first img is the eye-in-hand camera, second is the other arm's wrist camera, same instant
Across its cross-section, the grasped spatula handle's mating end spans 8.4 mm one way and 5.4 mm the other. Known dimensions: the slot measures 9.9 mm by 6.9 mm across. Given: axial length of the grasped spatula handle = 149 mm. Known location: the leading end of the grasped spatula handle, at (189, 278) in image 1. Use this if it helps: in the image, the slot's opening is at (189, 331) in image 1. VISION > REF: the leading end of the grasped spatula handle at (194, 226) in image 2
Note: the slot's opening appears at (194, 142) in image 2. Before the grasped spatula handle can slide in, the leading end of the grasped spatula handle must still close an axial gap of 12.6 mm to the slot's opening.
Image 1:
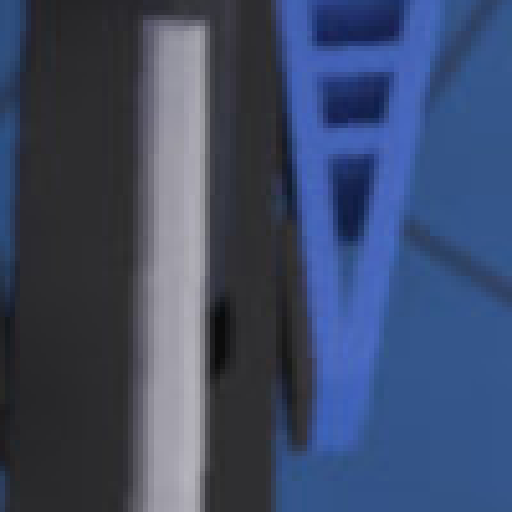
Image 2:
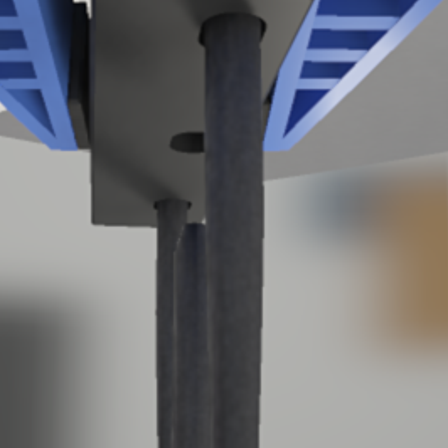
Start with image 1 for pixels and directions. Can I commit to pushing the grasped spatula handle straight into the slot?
Yes. It's lined up and straight, so slide it straight in.
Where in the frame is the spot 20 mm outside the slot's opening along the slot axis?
(189, 254)
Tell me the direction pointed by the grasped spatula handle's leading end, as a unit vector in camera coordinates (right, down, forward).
[-0.03, 0.48, 0.88]
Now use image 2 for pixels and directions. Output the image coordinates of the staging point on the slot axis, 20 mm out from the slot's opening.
(193, 279)
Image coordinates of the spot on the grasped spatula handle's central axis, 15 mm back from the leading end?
(193, 333)
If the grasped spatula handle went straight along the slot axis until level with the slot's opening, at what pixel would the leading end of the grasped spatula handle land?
(194, 141)
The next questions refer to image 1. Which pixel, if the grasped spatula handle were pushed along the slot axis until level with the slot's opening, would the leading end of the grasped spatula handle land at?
(190, 325)
